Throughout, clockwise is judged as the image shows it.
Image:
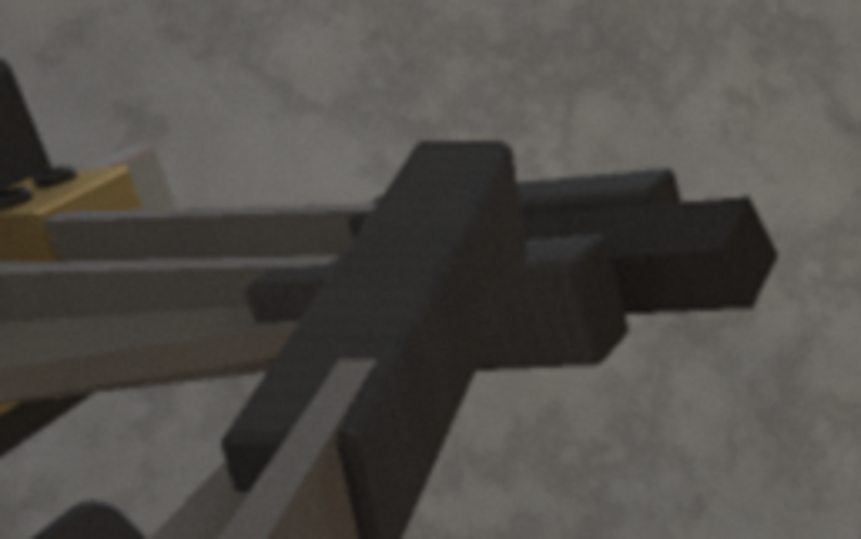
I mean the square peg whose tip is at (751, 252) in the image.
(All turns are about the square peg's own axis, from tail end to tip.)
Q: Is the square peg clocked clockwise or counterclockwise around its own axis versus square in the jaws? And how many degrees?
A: 17° counterclockwise

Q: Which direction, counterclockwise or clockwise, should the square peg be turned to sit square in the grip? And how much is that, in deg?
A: 17° clockwise
